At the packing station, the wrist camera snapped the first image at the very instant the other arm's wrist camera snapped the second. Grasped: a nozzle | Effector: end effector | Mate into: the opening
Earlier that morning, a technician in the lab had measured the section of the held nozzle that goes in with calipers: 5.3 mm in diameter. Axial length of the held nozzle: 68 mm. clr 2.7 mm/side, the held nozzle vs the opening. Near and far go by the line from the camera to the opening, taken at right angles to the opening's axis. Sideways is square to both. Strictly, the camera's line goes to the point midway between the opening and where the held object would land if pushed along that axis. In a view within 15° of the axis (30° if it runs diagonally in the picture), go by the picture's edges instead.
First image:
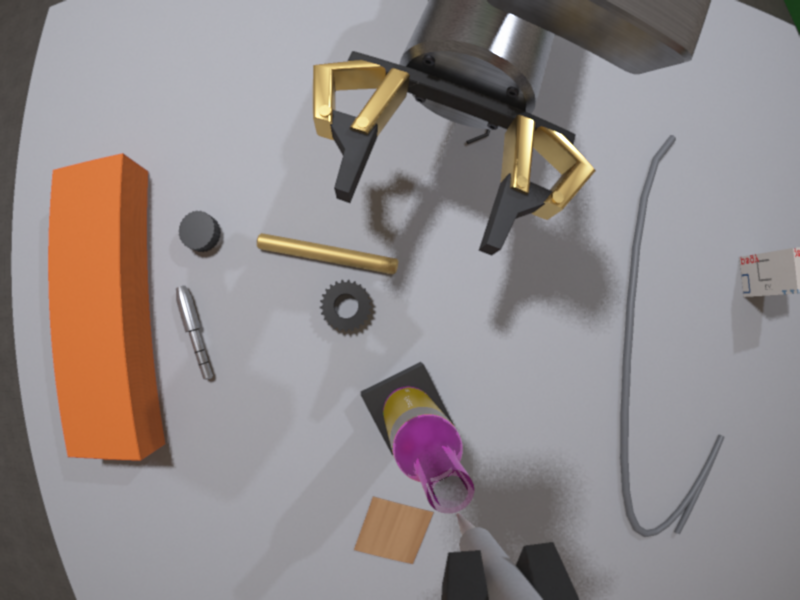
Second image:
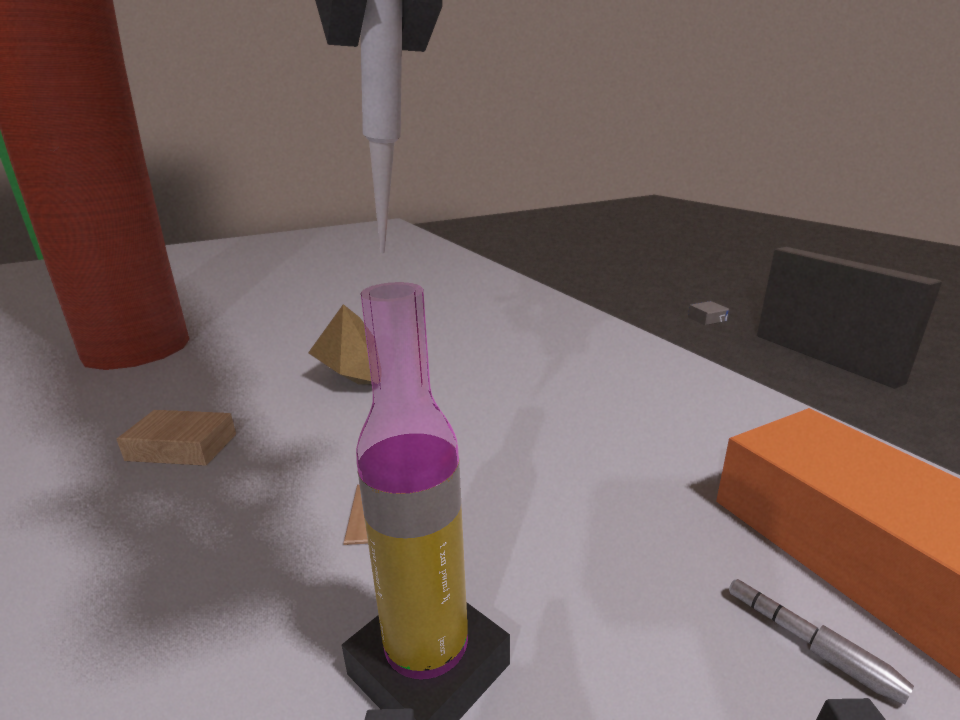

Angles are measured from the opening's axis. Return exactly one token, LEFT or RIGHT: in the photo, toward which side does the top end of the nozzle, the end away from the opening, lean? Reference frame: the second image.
RIGHT

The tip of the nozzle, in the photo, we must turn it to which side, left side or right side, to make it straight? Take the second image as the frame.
right

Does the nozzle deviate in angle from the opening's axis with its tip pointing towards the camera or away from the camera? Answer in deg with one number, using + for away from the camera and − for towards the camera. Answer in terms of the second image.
+9.3

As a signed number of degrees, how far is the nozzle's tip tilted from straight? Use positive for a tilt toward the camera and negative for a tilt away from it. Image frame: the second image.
-9.3°

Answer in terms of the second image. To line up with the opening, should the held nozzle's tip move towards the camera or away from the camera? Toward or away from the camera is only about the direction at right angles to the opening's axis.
Towards

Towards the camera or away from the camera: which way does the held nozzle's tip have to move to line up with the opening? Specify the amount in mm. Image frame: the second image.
Towards, 3.6 mm
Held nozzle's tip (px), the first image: [458, 514]
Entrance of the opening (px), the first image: [450, 492]
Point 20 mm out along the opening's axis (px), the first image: [465, 520]
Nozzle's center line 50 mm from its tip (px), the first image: [501, 583]
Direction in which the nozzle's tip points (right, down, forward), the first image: [-0.03, 0.21, 0.98]
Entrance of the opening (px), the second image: [392, 291]
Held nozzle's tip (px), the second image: [382, 252]
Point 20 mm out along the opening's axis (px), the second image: [383, 203]
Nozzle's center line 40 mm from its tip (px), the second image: [381, 57]
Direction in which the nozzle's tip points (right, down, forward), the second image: [-0.09, 0.83, 0.55]
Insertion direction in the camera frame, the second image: [0.02, 0.90, 0.43]
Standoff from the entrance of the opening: 8.5 mm
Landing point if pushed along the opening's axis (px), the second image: [386, 287]
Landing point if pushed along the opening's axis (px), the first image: [452, 503]

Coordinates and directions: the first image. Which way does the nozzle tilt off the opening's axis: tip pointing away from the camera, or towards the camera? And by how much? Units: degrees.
Away, 10.5 deg

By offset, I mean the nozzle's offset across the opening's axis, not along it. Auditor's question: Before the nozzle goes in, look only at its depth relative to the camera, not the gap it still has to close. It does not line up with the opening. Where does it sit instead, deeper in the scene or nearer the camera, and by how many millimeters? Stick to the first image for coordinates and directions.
Deeper in the scene, 3.7 mm
